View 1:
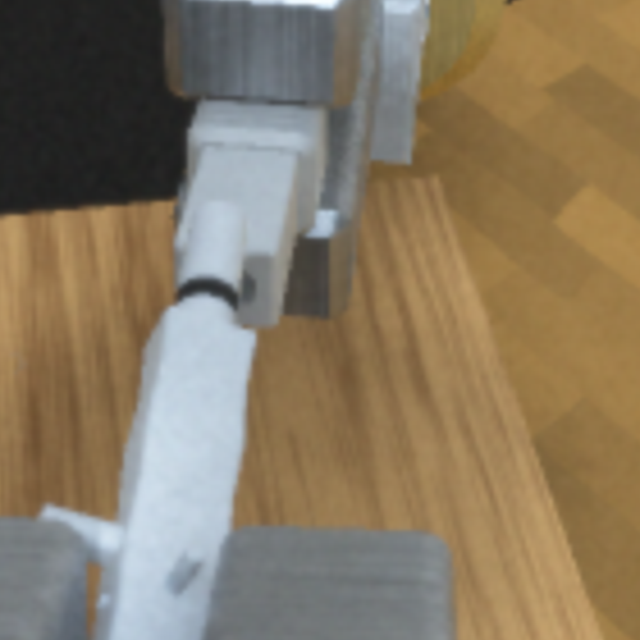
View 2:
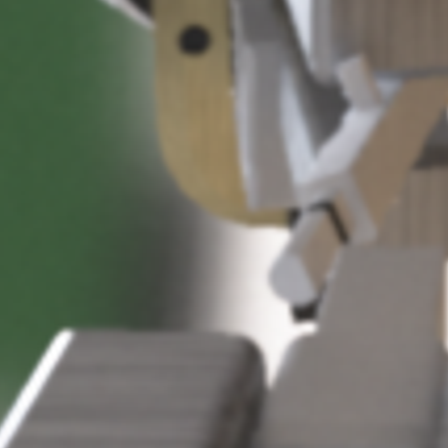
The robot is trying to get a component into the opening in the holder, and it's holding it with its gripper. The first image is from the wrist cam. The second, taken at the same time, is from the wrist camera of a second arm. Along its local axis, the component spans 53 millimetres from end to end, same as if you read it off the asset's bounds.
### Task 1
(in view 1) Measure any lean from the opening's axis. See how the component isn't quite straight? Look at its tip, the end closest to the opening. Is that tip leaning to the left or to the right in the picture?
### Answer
Left

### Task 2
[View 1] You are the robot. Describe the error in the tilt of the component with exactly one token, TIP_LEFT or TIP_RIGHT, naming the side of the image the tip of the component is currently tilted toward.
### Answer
TIP_LEFT

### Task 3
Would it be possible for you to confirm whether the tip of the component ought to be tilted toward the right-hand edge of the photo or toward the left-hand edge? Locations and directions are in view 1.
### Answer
It ought to be tilted toward the right-hand edge.

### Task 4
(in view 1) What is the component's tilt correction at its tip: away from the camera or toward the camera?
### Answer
The tip needs 5° away from the camera.

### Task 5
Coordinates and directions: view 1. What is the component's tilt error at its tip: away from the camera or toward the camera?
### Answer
The tip is off by 5° toward the camera.

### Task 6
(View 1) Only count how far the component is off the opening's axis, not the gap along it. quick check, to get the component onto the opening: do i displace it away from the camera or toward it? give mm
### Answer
away from the camera, 8 mm

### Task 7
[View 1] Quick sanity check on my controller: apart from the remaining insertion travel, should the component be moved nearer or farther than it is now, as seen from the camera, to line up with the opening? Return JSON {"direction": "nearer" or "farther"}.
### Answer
{"direction": "farther"}

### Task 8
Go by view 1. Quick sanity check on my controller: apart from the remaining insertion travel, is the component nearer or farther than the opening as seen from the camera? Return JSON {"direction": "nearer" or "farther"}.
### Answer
{"direction": "nearer"}

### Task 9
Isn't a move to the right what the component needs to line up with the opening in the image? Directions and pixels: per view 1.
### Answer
Yes

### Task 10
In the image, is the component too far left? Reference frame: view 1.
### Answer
Yes

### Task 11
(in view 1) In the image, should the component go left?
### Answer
No

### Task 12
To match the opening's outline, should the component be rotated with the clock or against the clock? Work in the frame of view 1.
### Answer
against

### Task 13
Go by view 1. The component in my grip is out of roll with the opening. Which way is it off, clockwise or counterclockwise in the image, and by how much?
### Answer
Clockwise, by 23°.

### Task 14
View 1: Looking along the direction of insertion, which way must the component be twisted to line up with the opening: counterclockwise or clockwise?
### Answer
counterclockwise
